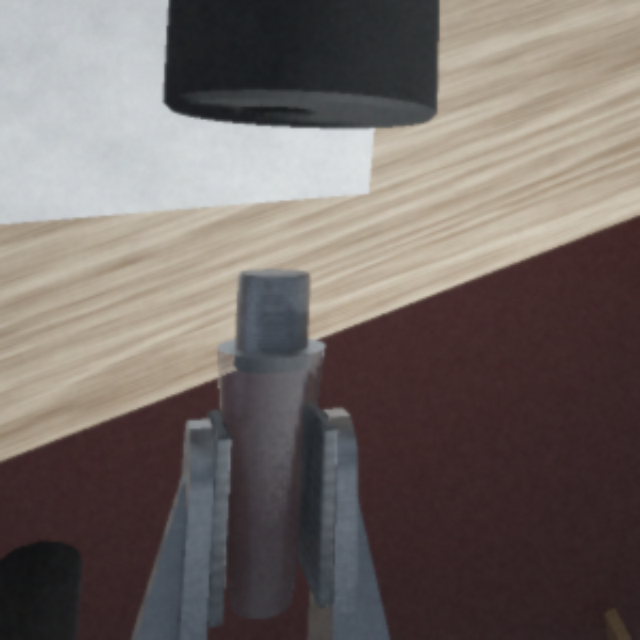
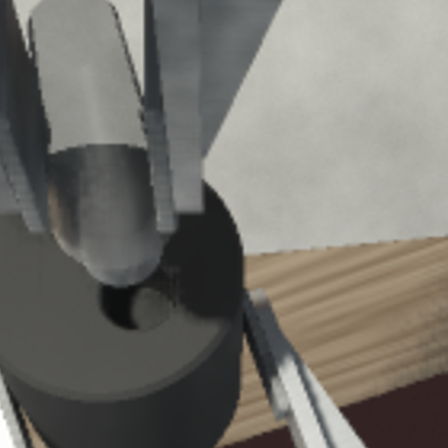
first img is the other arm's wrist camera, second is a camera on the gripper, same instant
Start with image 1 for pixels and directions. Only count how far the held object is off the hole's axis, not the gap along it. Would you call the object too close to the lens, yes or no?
Yes
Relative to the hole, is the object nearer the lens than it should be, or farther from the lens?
Nearer
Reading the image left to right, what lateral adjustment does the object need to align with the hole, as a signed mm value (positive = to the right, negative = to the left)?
-1 mm
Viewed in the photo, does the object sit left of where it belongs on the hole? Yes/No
No
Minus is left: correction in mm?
-1 mm
